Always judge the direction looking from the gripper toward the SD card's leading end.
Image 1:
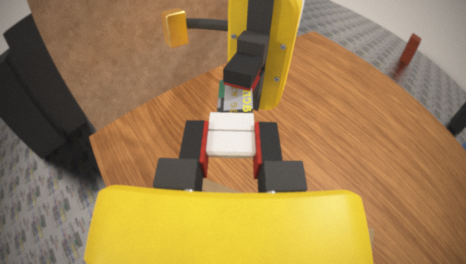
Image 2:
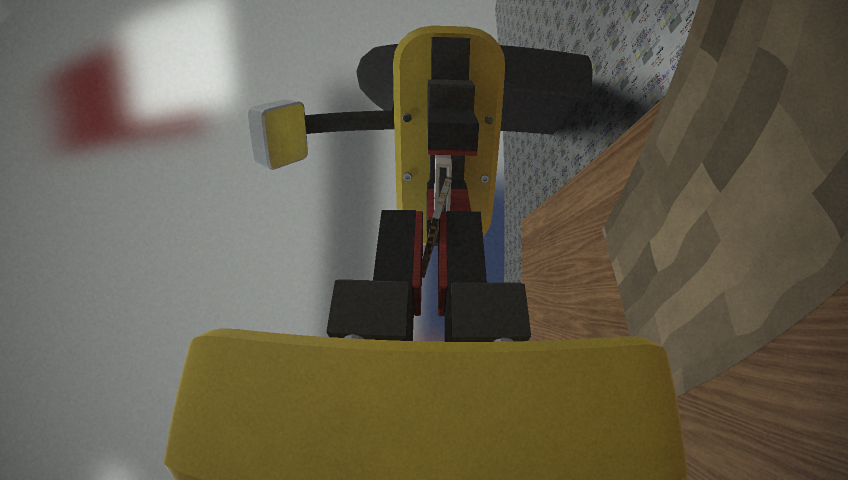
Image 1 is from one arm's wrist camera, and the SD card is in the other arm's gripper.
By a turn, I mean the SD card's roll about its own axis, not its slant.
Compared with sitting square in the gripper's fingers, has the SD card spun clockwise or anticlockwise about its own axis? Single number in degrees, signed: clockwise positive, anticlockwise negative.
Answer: 11

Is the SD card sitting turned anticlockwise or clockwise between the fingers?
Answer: clockwise

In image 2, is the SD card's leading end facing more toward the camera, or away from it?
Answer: away
